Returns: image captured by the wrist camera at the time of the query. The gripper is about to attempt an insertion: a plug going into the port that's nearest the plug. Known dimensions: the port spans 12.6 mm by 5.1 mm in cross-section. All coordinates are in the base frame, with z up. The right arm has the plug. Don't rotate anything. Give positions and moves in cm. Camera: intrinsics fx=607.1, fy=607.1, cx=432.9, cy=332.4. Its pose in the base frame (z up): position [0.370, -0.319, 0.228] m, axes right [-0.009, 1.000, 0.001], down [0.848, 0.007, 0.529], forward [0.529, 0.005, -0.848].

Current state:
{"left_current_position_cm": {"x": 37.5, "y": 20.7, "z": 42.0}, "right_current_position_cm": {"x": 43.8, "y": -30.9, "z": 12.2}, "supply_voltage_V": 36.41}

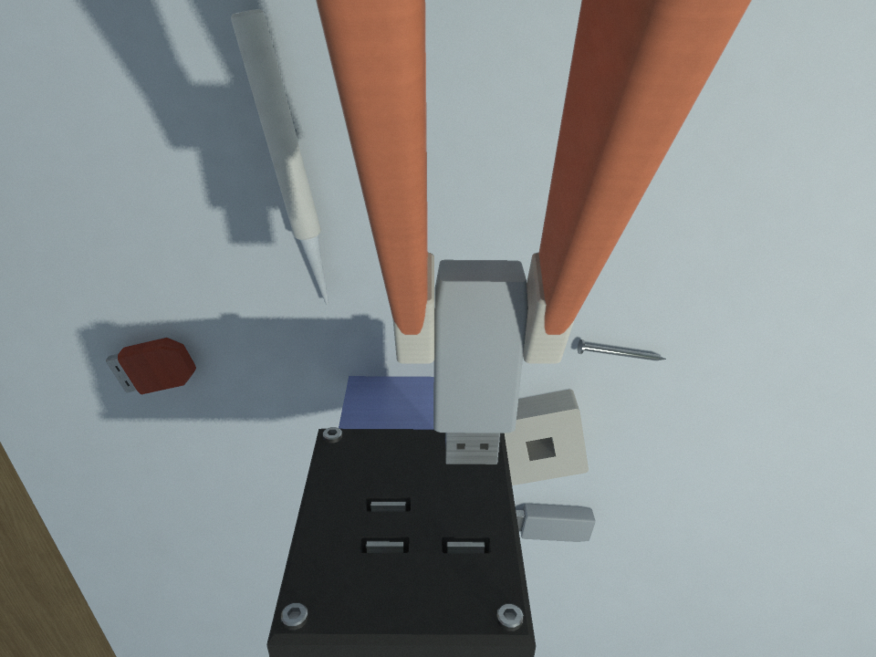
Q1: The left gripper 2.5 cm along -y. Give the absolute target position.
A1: {"x": 37.5, "y": 18.2, "z": 42.0}
